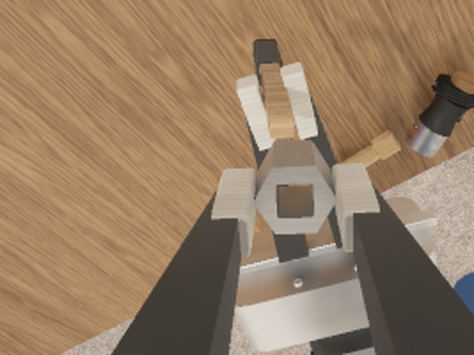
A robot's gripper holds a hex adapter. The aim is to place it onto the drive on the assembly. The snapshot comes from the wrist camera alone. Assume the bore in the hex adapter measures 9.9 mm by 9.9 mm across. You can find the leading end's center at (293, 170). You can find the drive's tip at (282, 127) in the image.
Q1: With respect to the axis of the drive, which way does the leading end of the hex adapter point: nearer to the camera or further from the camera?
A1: Further
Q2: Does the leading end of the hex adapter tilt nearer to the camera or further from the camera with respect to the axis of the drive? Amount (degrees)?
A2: Further, 7°
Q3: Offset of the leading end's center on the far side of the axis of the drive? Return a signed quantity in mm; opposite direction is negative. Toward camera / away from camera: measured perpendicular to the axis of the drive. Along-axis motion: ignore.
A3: -4.7
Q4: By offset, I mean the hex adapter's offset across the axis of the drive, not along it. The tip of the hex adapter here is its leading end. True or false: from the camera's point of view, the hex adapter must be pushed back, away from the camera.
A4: True
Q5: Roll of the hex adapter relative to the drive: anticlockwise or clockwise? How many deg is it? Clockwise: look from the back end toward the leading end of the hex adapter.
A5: 0°
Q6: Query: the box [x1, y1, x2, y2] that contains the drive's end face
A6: [271, 116, 293, 137]
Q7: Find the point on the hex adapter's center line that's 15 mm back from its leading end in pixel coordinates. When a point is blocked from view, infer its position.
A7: (294, 190)
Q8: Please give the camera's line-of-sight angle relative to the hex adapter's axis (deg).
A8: 21°
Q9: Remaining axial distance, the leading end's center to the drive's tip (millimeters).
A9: 45.7 mm
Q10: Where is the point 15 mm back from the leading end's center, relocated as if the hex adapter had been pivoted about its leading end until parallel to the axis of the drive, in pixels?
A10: (299, 195)
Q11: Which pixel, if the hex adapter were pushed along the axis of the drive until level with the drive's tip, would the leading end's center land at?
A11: (281, 115)
